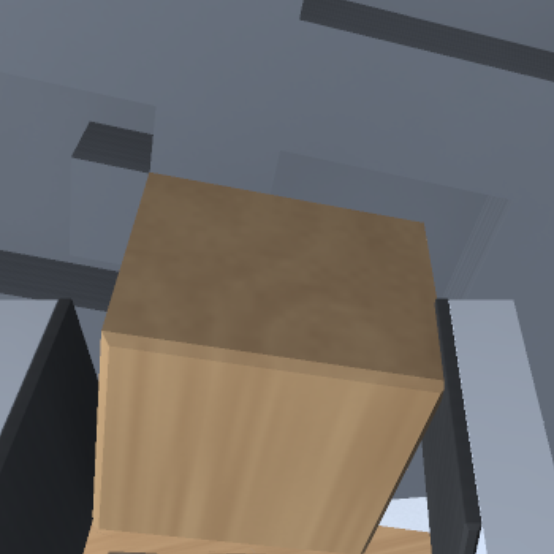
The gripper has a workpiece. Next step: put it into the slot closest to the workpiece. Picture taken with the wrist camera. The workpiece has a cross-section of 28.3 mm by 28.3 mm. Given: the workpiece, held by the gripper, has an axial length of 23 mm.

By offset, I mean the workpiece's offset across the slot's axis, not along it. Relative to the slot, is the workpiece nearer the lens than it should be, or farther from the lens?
Nearer

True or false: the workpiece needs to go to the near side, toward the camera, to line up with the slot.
False

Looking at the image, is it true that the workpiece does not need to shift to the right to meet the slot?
No

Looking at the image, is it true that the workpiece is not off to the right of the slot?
Yes

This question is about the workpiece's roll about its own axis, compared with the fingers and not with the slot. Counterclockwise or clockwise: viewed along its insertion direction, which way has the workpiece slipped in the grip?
It has slipped clockwise in the grip.

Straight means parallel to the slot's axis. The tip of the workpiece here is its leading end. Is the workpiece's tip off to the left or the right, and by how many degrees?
The left, 2°

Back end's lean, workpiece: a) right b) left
a
